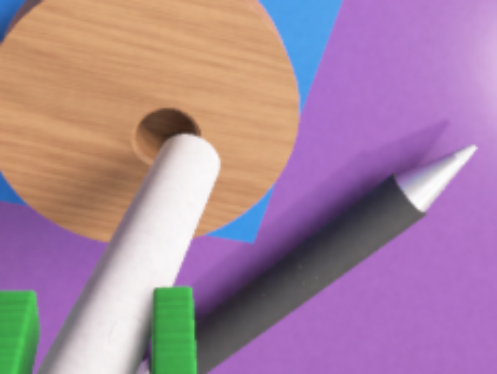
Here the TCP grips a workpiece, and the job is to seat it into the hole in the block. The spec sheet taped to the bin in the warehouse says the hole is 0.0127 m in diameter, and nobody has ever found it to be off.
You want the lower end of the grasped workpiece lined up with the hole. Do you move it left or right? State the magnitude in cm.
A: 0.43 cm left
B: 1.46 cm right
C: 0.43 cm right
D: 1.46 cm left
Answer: A

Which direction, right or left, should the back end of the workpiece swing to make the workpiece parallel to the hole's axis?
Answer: Right

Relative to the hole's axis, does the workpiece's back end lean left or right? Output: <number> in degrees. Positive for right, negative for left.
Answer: -18
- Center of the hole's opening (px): [166, 138]
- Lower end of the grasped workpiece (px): [189, 161]
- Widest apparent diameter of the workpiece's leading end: 62 px
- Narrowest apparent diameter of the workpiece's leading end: 49 px
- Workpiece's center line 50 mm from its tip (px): [96, 353]
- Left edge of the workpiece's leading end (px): [159, 158]
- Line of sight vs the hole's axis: 32°
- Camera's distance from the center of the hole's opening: 14.8 cm
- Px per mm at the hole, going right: 4.9
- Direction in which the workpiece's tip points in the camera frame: [0.26, -0.46, 0.85]
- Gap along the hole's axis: 0.60 cm
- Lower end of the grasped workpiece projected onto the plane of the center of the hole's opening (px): [187, 145]
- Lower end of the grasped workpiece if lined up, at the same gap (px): [166, 154]
